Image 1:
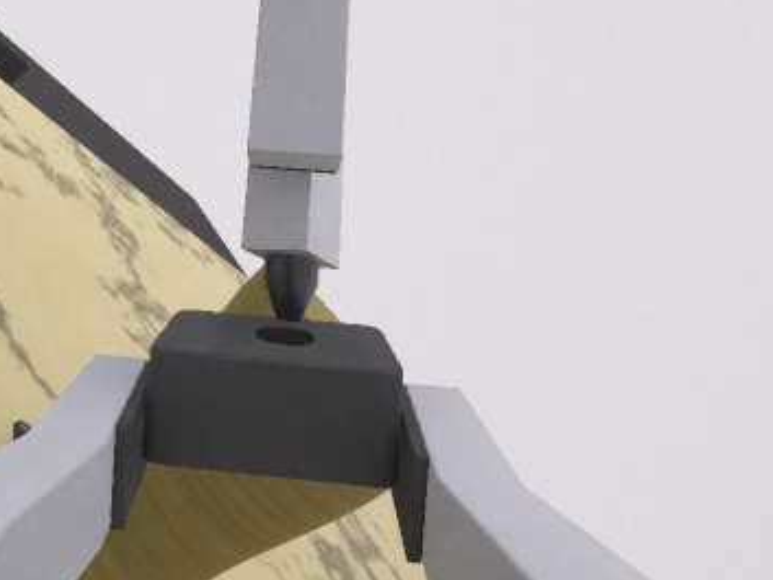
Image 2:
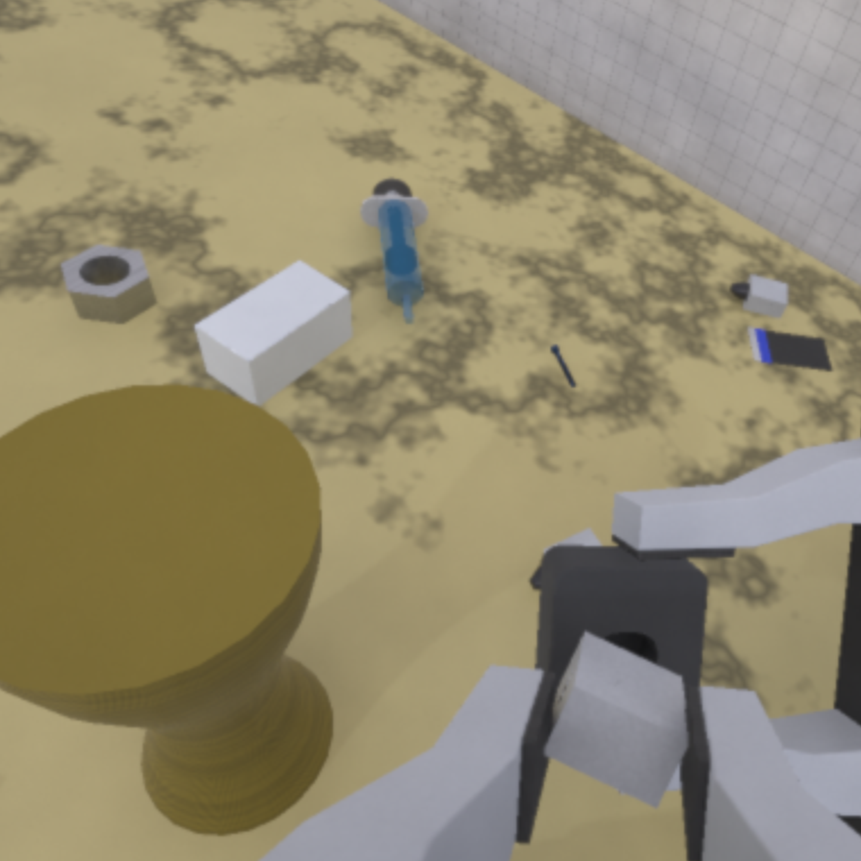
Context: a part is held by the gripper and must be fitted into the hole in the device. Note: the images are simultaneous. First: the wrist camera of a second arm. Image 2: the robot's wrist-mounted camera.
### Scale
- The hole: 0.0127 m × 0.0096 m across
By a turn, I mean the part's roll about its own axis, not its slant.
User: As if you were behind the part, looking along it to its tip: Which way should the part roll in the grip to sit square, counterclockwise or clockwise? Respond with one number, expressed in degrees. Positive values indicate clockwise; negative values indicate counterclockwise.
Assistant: -21

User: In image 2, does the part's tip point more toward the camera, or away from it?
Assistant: Away

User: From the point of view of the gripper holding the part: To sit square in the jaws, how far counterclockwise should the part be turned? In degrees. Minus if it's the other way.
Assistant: 21

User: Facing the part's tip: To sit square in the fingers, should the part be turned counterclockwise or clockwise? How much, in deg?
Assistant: Clockwise, 21°
